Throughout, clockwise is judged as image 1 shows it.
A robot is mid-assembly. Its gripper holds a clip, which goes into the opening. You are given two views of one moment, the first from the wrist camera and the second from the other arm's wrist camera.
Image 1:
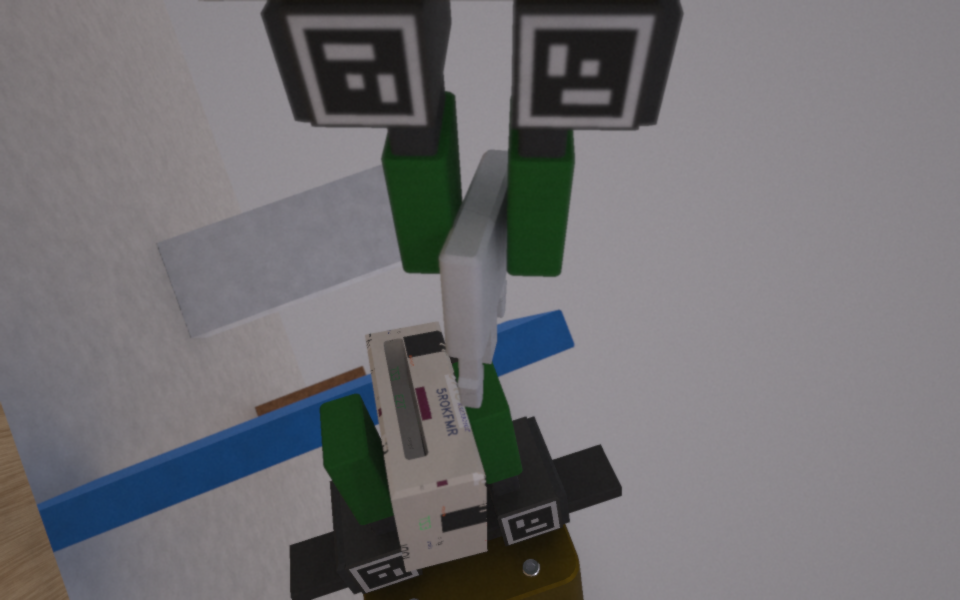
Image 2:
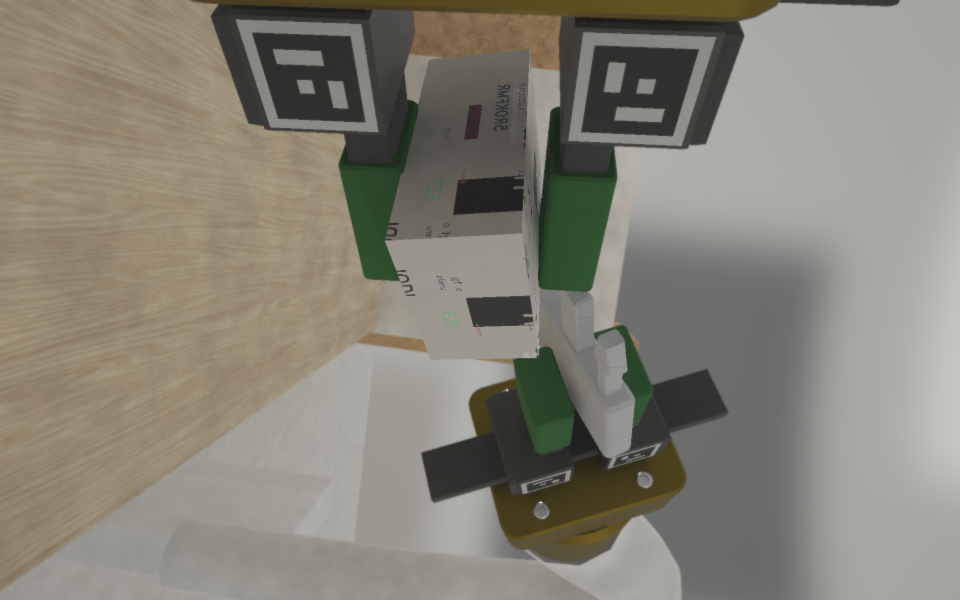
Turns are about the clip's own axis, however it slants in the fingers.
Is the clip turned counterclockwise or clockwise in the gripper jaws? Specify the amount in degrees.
Clockwise, 8°
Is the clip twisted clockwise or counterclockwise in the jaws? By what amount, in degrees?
Clockwise, 8°
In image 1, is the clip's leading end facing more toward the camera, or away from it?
Away
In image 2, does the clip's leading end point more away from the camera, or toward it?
Toward
